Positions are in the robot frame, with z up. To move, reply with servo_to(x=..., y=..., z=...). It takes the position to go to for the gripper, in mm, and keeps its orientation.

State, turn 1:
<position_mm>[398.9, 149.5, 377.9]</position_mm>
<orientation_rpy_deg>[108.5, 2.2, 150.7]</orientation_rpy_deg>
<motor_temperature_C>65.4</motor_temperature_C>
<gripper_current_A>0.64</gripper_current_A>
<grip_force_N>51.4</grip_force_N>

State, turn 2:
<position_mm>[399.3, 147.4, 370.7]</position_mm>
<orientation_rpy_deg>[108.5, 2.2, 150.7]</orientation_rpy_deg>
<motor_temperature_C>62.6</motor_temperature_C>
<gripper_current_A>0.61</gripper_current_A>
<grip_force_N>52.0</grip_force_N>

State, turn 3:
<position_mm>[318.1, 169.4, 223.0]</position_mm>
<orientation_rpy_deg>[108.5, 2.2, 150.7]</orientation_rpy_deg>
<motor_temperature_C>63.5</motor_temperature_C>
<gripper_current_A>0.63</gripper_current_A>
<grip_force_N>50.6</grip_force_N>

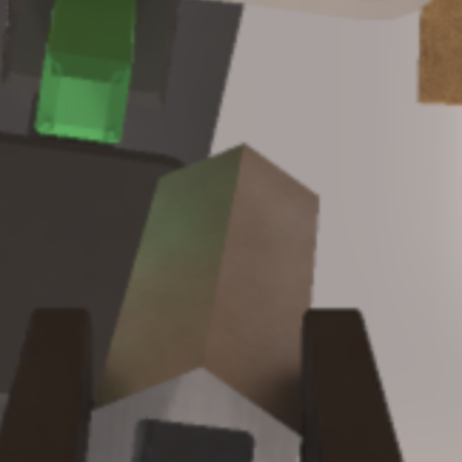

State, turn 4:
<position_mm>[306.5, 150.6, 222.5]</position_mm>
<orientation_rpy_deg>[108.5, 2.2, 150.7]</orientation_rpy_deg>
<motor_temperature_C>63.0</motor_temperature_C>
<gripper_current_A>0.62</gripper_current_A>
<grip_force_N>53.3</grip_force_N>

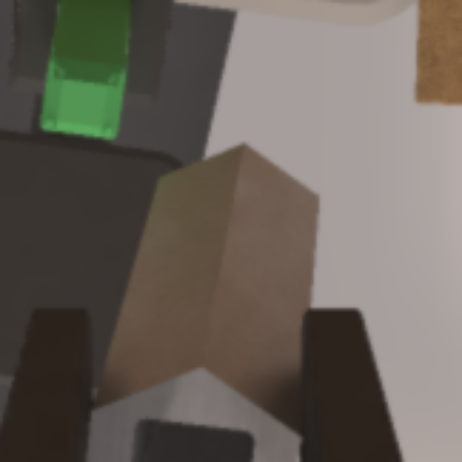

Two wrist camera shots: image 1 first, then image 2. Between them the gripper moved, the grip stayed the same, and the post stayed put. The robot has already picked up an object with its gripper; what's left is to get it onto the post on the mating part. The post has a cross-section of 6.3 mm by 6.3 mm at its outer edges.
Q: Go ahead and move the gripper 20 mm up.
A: servo_to(x=306.5, y=150.6, z=242.5)

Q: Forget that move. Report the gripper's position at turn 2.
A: [399.3, 147.4, 370.7]
